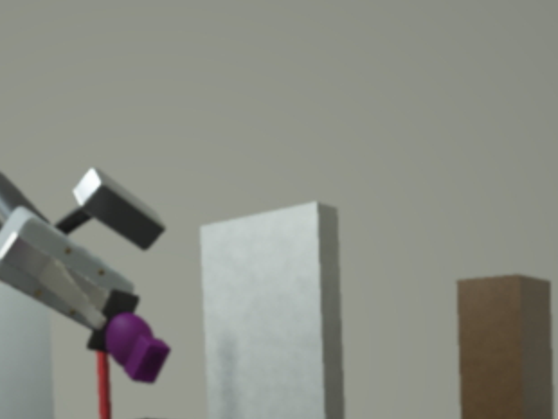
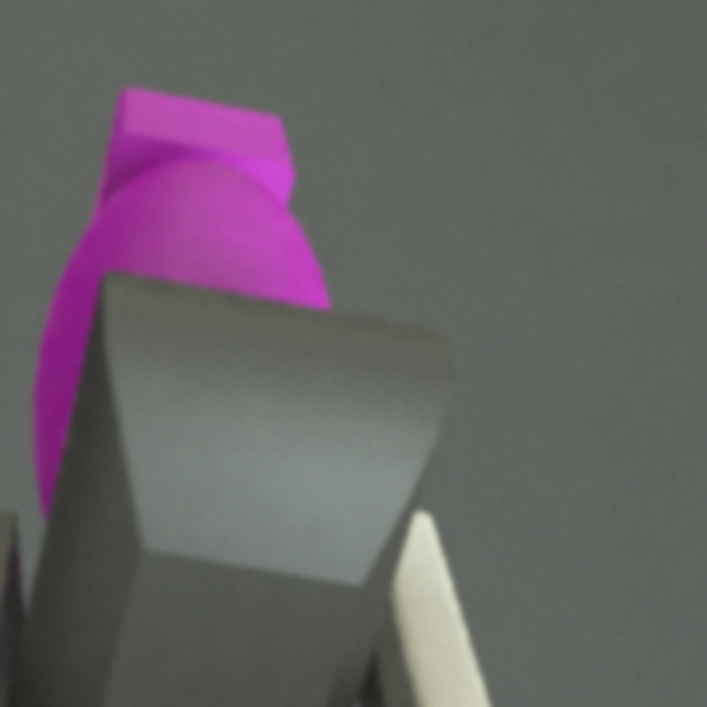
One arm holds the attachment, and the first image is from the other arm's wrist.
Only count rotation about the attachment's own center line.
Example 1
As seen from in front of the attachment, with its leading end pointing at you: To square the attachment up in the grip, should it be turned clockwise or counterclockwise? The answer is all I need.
Clockwise
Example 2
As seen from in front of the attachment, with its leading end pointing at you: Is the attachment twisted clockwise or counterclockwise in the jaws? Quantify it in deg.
Counterclockwise, 14°
